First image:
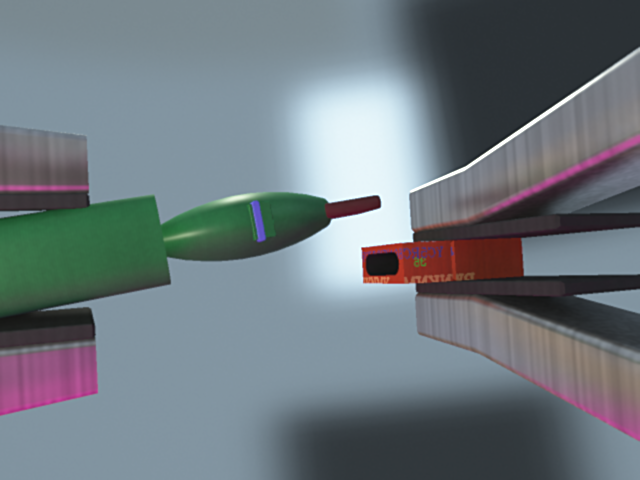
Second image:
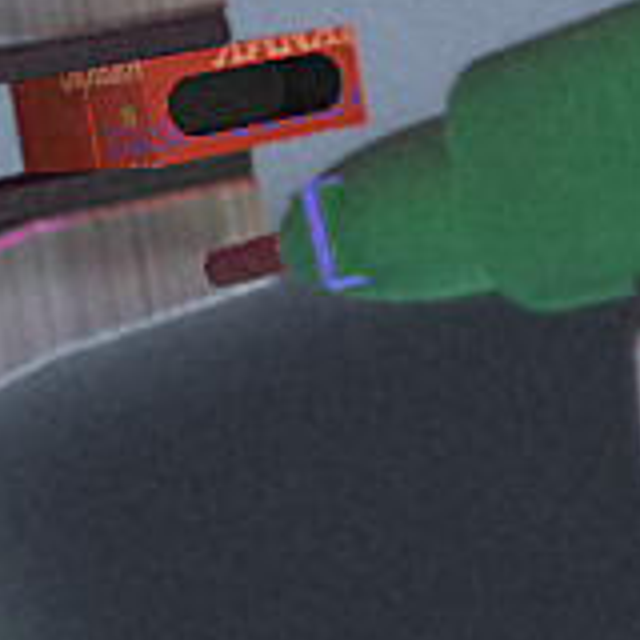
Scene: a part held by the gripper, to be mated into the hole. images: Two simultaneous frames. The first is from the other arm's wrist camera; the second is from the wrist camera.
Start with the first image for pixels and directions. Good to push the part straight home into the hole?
Not yet. Tilt the part's tail end 8.5° up in the image and 4.9° toward the camera, pivoting on its tip. Move the part 12.2 mm down in the image and 1.5 mm away from the camera. Then guide it straight in.
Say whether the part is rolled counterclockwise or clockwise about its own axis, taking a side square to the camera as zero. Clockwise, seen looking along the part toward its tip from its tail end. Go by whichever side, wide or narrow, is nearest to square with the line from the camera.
counterclockwise
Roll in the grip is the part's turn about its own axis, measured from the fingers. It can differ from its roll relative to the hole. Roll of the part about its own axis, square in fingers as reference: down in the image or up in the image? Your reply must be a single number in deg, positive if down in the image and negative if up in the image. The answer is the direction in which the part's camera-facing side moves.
-5.4
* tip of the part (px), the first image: (369, 204)
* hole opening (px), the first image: (381, 264)
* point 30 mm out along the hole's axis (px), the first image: (238, 271)
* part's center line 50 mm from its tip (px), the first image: (110, 250)
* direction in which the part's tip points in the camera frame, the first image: [0.94, -0.18, 0.28]
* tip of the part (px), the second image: (276, 256)
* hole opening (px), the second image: (256, 93)
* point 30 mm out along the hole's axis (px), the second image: (459, 73)
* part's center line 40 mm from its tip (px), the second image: (604, 161)
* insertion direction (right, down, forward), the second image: [-0.45, 0.07, 0.89]
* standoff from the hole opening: 3.0 mm
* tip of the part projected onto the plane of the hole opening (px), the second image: (258, 255)
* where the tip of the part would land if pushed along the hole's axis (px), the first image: (382, 204)
